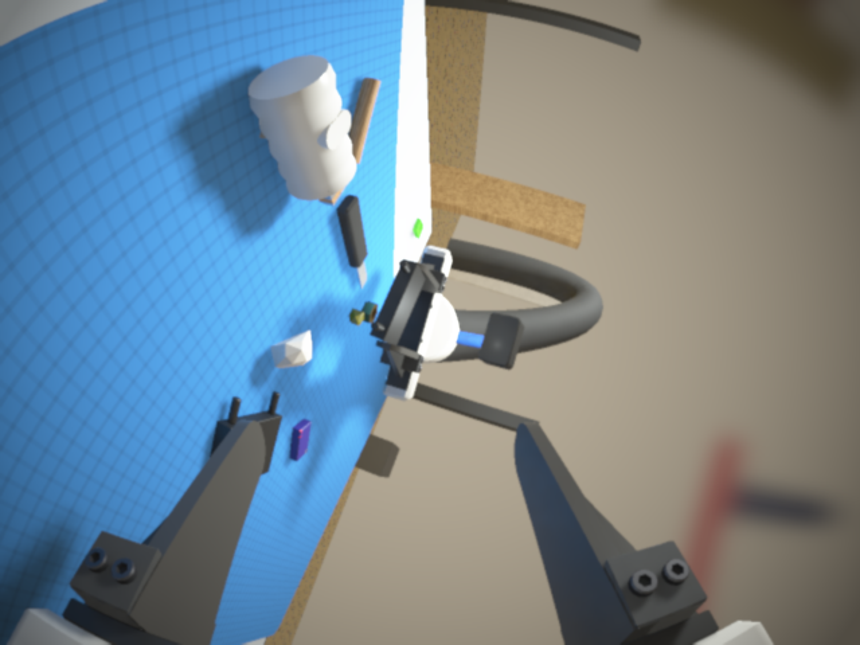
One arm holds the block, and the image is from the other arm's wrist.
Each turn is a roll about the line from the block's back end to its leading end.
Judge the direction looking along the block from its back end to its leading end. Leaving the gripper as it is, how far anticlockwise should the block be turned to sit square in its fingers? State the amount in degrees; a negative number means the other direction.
-7

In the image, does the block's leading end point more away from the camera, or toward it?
toward

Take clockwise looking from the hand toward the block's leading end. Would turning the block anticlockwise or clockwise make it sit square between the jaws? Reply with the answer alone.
clockwise

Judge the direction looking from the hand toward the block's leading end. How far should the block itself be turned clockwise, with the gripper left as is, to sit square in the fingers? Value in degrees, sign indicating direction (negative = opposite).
7
